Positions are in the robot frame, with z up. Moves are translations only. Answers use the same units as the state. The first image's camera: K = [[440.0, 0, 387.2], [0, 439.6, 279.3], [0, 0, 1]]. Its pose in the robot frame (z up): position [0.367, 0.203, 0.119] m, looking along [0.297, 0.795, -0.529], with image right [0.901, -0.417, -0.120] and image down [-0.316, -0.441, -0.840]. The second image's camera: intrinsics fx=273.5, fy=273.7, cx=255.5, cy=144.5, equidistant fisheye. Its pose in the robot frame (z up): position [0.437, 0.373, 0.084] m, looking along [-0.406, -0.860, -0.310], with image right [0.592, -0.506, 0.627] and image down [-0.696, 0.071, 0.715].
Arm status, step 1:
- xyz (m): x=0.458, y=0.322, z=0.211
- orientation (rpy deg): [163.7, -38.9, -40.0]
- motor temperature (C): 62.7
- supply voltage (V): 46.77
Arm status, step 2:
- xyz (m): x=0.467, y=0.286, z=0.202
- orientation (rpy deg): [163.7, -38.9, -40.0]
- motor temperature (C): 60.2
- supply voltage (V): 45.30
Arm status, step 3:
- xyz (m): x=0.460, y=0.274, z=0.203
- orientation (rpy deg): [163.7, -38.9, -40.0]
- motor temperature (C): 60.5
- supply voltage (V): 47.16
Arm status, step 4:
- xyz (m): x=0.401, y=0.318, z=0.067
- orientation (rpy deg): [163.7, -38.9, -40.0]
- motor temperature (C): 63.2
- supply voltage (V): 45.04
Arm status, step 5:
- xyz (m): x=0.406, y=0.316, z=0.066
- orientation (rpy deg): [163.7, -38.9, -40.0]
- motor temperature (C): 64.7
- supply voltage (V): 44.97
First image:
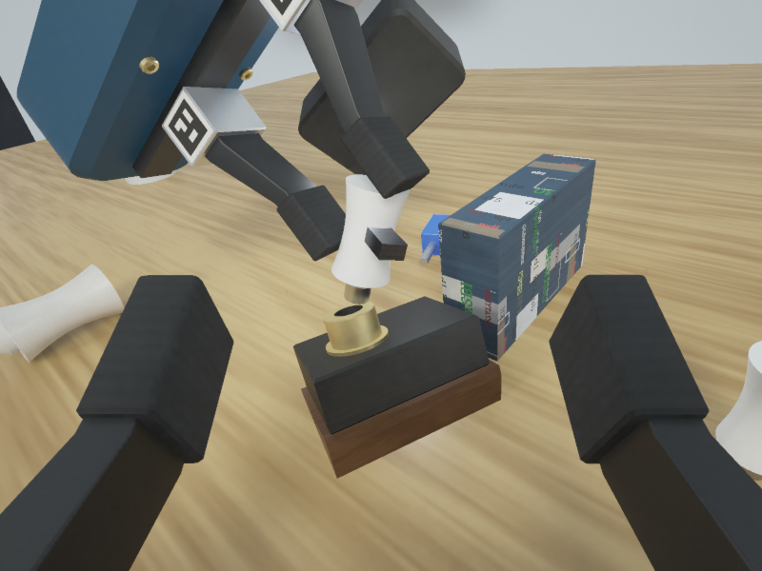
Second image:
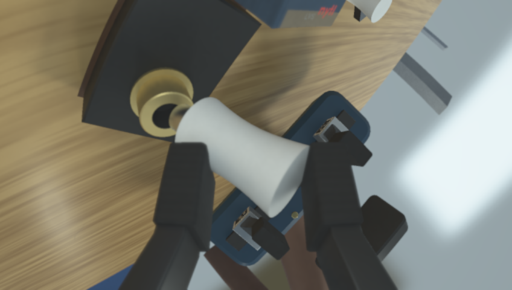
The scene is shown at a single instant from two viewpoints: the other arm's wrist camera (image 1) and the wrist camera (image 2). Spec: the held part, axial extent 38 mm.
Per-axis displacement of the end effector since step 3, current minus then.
x=-0.054, y=0.042, z=-0.137
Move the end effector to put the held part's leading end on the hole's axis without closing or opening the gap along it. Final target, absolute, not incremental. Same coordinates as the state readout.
x=0.403, y=0.317, z=0.065
